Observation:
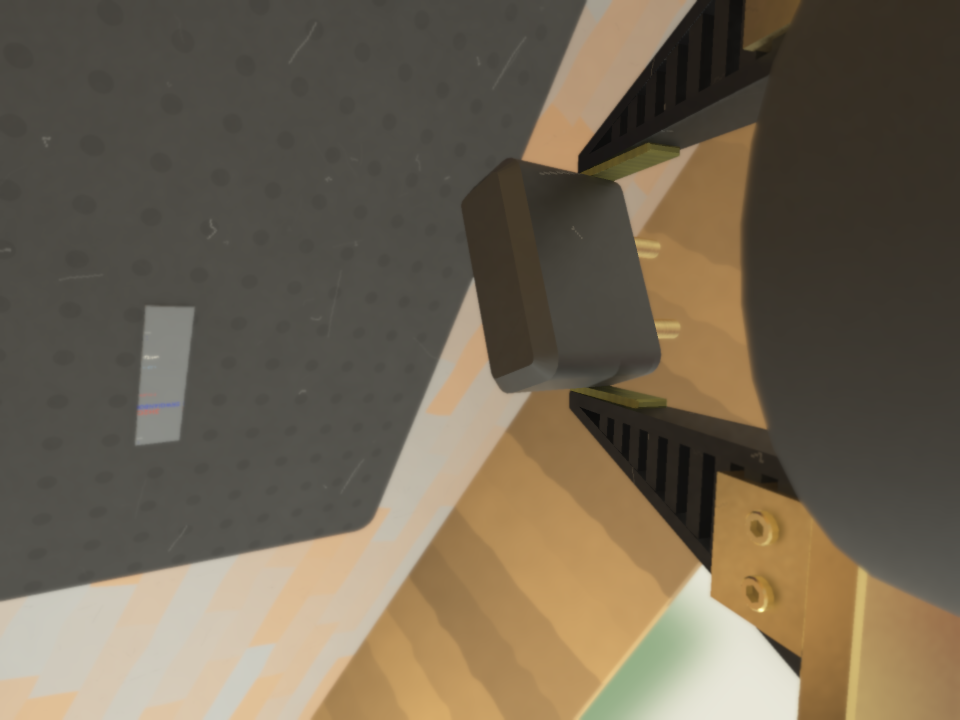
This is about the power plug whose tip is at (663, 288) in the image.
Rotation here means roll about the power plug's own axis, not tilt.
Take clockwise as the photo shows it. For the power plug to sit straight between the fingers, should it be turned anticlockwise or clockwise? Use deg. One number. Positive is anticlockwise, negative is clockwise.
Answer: -19
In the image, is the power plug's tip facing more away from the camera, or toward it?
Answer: away
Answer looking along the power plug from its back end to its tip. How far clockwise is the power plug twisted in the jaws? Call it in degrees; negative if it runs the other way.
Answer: -19
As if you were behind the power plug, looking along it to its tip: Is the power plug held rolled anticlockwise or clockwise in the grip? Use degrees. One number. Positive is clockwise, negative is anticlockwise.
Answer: -19
